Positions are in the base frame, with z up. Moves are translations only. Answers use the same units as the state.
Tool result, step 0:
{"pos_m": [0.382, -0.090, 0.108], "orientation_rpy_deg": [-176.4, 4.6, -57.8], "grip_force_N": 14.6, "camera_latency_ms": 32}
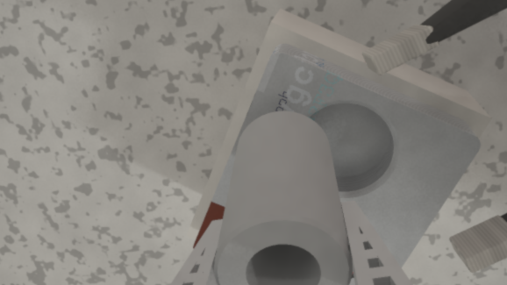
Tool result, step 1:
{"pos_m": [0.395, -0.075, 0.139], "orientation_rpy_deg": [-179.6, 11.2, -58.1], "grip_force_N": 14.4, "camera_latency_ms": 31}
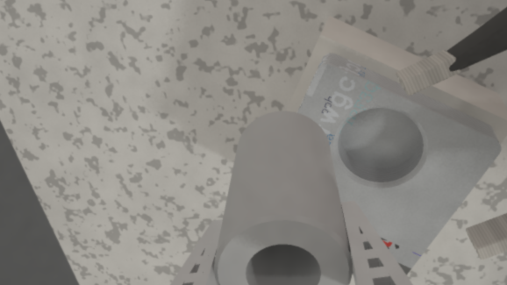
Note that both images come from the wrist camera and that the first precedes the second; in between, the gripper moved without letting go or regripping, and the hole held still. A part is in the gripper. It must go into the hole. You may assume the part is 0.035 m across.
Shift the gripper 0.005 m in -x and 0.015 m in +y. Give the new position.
[0.390, -0.060, 0.139]
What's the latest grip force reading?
14.4 N
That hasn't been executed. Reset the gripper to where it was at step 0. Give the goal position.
[0.382, -0.090, 0.108]
